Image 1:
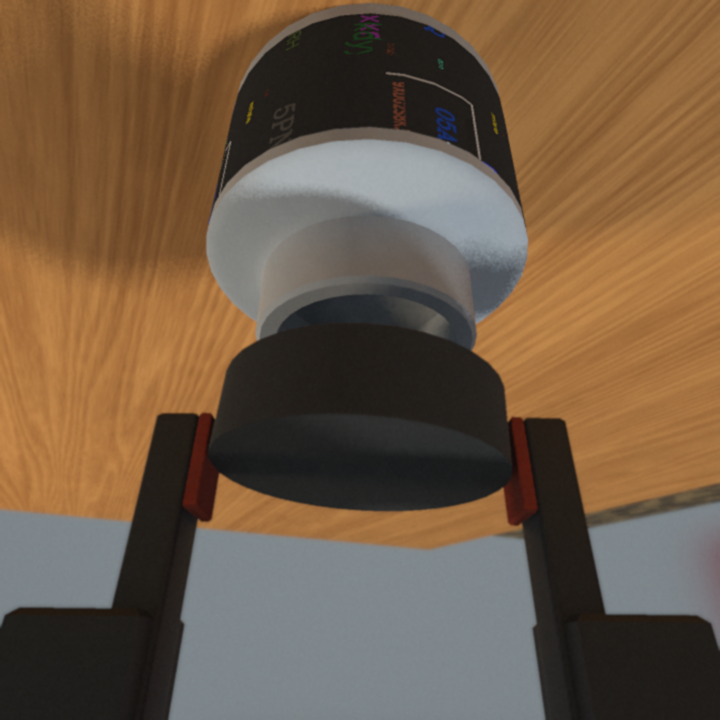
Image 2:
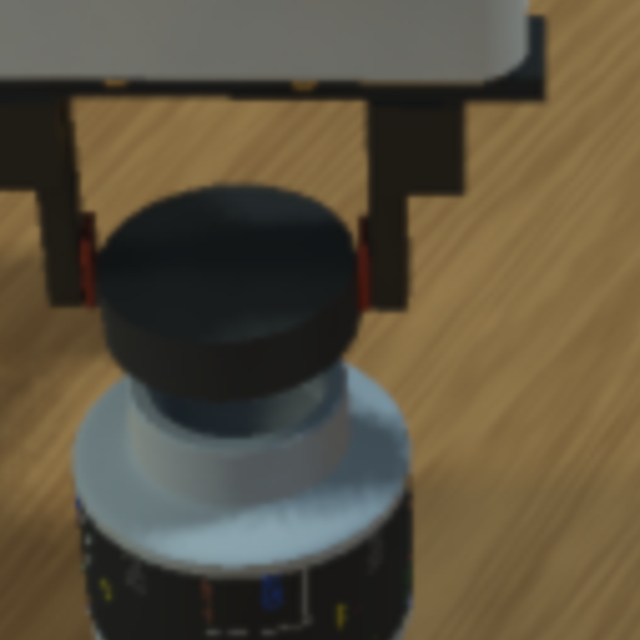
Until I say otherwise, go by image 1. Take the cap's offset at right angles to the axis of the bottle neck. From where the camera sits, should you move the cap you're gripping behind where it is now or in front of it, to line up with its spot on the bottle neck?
Behind
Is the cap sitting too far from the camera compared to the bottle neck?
No
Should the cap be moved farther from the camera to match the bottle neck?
Yes
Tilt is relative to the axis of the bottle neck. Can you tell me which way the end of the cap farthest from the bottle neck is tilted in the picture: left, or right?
Left
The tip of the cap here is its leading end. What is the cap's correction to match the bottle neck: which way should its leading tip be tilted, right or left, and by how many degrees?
Left, 2.7 degrees
